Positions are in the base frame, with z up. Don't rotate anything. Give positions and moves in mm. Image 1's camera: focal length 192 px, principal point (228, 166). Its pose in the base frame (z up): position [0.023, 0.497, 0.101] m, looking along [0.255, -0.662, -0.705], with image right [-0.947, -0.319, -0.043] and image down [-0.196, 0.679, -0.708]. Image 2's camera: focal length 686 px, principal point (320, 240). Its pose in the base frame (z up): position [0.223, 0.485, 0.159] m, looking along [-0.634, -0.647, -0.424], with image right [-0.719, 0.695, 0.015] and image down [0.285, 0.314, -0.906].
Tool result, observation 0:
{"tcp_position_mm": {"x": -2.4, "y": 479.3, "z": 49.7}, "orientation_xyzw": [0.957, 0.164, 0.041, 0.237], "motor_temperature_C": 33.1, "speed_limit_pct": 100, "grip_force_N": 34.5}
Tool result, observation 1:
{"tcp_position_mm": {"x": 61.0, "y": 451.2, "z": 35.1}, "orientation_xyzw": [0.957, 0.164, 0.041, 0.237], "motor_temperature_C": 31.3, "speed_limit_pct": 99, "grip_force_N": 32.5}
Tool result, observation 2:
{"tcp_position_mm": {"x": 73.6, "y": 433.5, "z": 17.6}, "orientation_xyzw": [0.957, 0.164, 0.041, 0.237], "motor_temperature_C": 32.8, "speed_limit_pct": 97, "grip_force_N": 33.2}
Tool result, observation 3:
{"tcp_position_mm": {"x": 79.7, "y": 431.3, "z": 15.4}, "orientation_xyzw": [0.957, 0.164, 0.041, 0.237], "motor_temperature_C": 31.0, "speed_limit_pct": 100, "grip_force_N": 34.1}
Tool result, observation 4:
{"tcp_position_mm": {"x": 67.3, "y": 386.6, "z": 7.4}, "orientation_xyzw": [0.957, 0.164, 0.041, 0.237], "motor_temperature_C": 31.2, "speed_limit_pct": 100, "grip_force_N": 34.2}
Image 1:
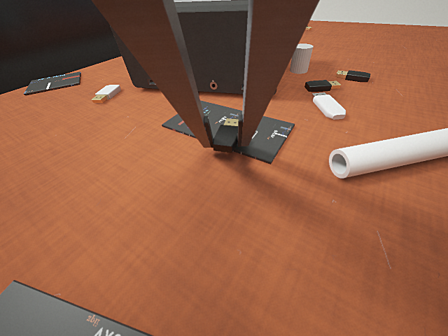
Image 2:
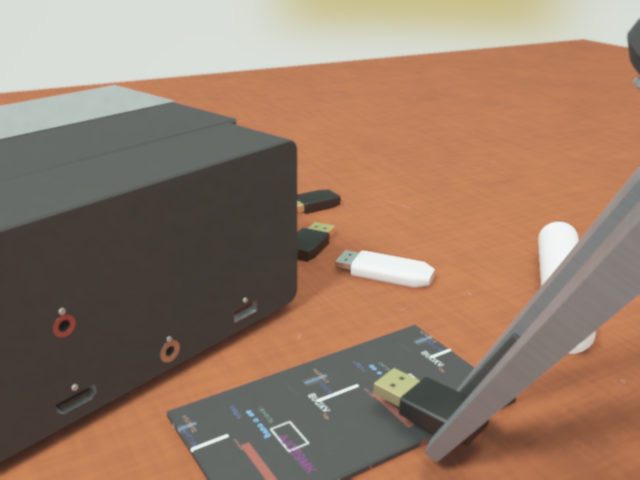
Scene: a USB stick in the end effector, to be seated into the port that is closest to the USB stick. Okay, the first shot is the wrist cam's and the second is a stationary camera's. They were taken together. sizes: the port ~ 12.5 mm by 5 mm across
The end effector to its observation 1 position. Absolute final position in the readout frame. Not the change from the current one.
{"x": 61.0, "y": 451.2, "z": 35.1}
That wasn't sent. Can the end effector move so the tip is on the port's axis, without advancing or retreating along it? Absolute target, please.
{"x": 67.4, "y": 386.6, "z": 7.5}
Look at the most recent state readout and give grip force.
34.2 N
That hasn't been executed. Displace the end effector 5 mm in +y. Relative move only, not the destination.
{"x": 0.0, "y": 5.0, "z": 0.0}
